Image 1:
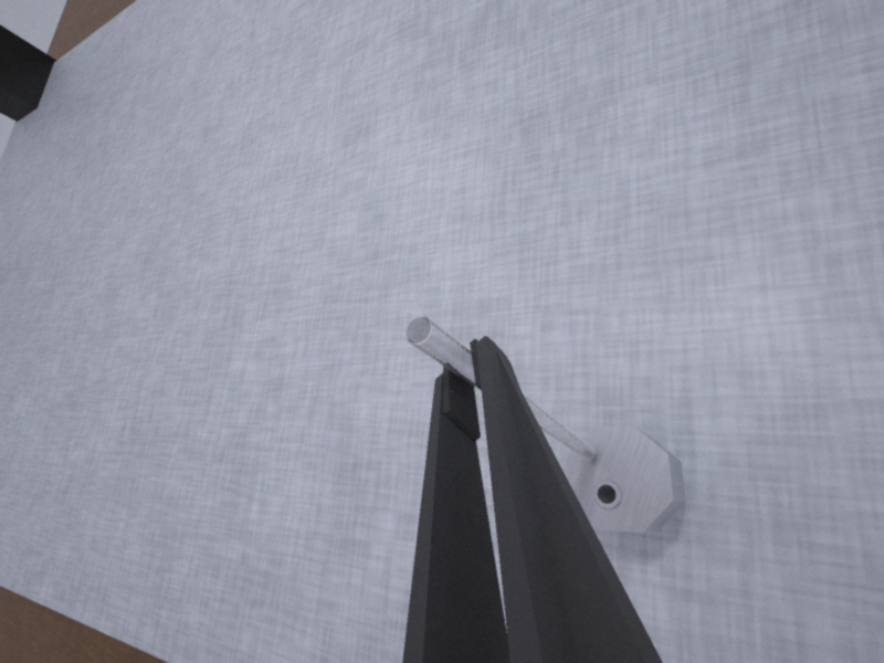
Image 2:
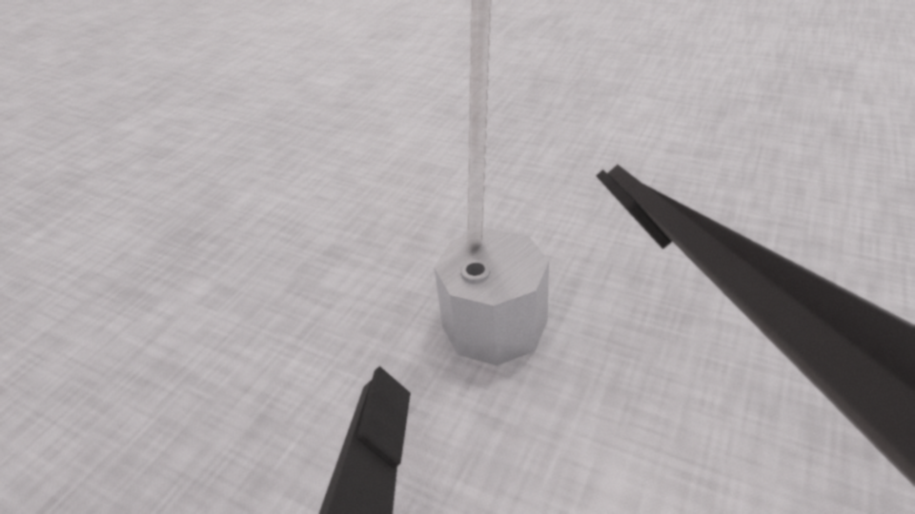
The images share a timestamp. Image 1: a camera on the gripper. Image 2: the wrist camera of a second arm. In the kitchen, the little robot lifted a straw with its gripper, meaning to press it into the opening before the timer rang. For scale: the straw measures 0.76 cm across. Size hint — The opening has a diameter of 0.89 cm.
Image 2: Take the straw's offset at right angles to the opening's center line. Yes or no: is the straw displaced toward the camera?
No
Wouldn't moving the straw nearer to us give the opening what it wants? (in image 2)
Yes
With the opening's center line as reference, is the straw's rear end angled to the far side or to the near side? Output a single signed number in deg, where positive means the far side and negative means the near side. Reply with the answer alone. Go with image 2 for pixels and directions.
3
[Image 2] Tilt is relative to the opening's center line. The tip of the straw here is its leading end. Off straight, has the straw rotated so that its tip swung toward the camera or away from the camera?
Toward the camera
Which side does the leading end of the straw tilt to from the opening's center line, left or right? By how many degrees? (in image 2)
left, 5 degrees
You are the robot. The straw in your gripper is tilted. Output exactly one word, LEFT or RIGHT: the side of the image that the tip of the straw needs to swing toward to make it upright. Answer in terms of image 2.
RIGHT
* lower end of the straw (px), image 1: (587, 453)
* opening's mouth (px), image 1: (606, 494)
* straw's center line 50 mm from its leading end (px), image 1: (558, 432)
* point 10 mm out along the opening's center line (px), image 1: (600, 493)
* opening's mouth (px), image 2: (475, 269)
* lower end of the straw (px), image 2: (474, 238)
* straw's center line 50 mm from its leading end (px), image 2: (477, 144)
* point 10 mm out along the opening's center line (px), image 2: (473, 252)
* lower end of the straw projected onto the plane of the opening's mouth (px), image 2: (474, 239)
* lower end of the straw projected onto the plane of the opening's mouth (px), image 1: (588, 453)
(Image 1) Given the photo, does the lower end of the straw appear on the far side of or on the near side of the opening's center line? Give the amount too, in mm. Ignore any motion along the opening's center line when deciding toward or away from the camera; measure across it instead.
far side, 11.8 mm
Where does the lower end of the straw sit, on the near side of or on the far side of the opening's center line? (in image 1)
far side
